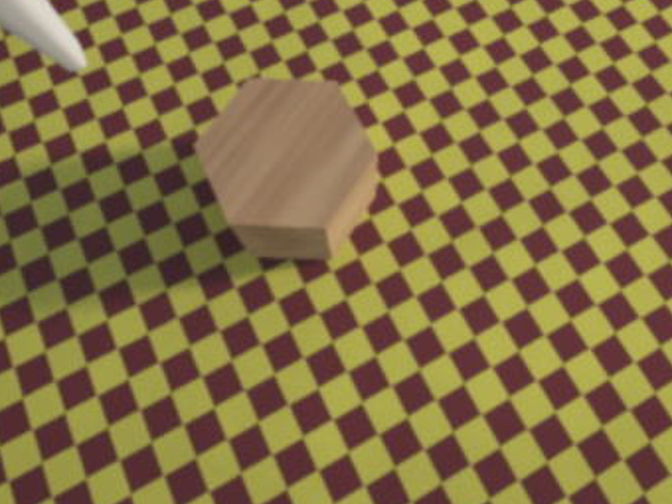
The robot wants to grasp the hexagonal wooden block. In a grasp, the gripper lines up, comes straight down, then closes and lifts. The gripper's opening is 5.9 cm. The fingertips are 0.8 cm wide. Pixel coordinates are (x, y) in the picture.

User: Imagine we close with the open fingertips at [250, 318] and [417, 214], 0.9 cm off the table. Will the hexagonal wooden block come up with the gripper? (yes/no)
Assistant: no
